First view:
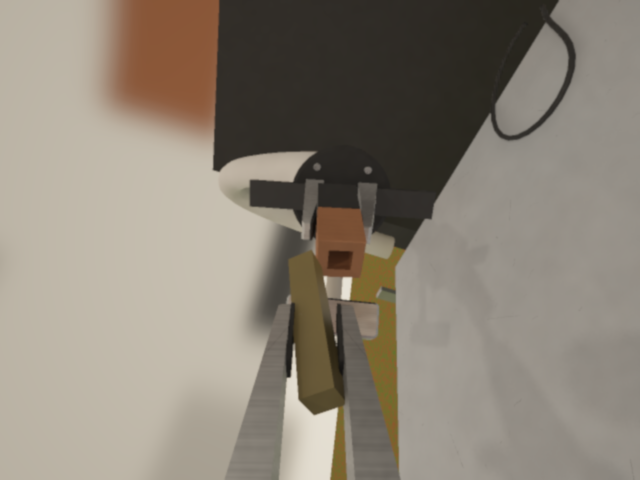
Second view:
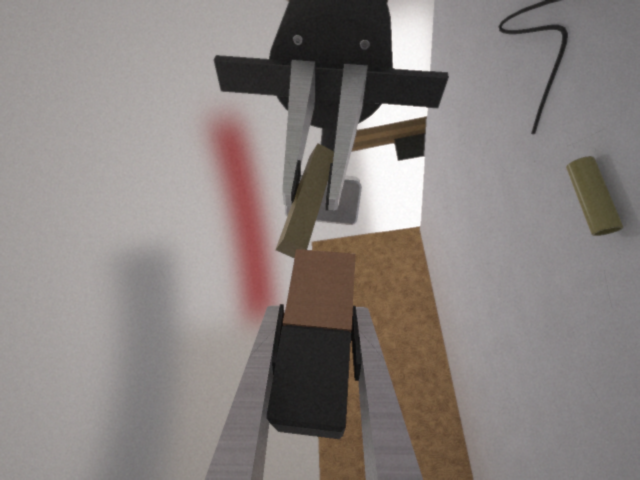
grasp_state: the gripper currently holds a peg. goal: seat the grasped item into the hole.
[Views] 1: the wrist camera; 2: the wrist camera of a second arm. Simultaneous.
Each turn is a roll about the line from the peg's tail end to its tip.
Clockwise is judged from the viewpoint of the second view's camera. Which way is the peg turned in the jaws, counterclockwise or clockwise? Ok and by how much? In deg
clockwise, 24.3 degrees

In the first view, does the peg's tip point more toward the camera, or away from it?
away
